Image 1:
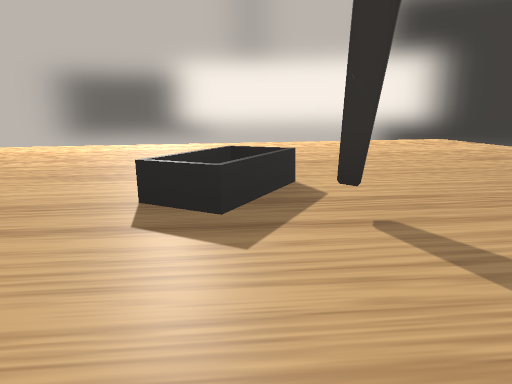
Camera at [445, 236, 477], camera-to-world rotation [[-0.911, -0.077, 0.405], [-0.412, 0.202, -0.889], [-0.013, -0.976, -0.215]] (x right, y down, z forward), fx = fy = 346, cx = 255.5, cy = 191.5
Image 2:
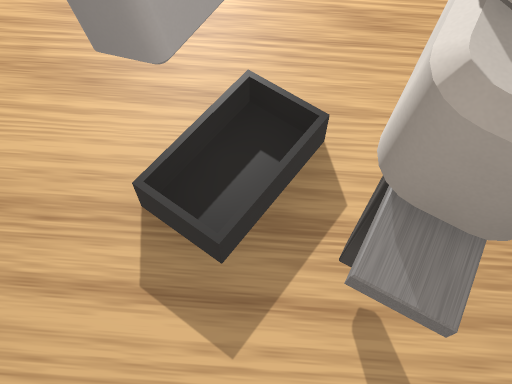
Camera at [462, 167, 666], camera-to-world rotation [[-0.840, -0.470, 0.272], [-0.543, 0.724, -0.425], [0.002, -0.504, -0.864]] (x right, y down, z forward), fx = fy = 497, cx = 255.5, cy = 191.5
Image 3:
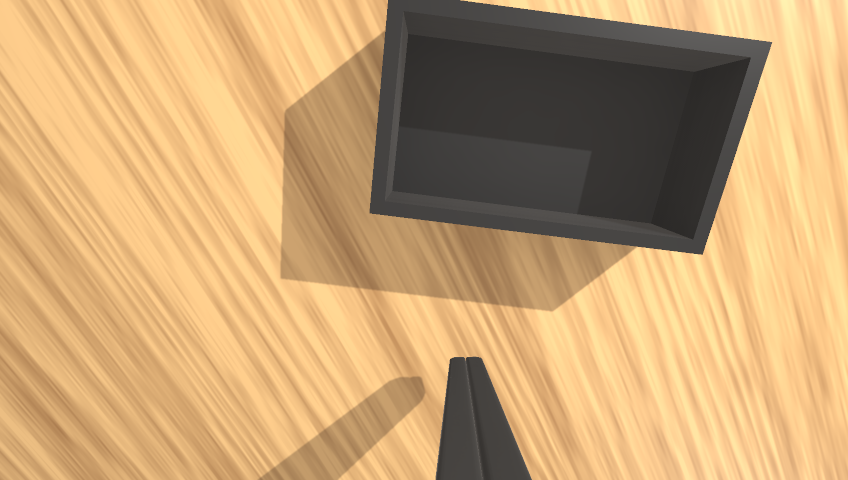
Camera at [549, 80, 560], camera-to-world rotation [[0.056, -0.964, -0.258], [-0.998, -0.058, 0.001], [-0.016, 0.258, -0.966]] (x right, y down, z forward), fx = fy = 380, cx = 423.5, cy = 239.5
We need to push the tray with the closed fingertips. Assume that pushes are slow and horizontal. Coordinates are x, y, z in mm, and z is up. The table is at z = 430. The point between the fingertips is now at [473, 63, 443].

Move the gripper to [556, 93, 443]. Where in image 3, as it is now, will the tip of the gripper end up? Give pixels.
[386, 111]

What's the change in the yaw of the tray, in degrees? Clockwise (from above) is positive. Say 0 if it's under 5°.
29

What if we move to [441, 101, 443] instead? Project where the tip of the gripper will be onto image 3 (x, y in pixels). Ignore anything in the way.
[355, 437]
